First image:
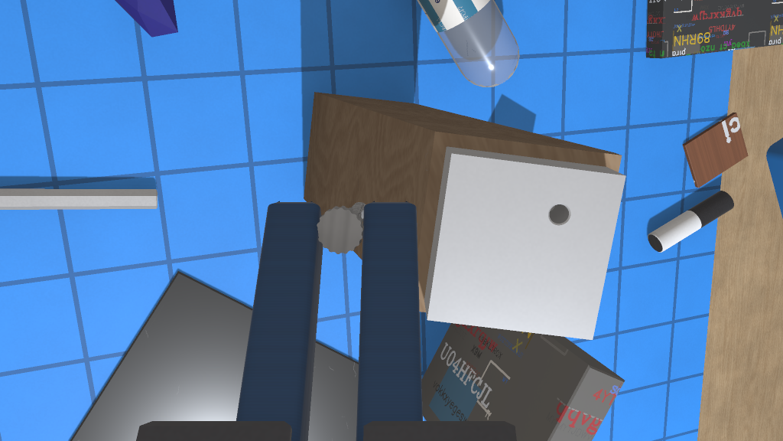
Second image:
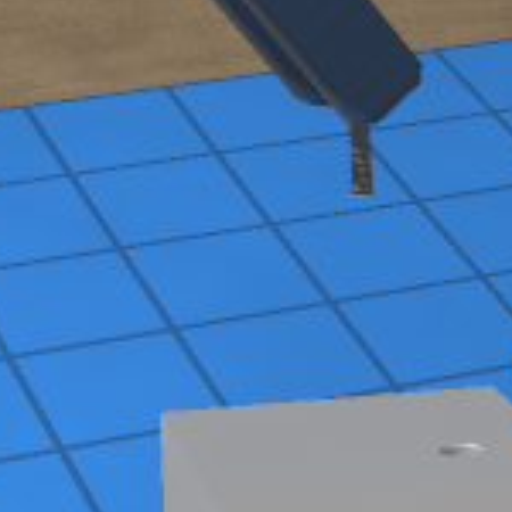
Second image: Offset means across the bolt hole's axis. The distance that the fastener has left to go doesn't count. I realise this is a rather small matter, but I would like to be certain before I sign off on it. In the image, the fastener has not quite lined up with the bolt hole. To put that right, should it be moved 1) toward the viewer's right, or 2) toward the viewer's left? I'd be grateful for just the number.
1

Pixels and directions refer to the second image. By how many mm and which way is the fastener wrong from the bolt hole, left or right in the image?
10 mm left

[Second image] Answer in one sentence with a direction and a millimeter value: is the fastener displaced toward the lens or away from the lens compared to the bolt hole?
It is displaced 39 mm away from the lens.

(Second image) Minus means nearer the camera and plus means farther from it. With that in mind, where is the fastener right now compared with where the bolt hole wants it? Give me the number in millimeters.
+39 mm

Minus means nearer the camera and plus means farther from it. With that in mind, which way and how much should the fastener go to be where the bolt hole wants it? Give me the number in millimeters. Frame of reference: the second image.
-39 mm

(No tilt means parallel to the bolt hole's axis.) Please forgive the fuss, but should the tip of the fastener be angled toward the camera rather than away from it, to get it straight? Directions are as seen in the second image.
No

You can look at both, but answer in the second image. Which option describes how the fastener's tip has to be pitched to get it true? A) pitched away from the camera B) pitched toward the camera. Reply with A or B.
A
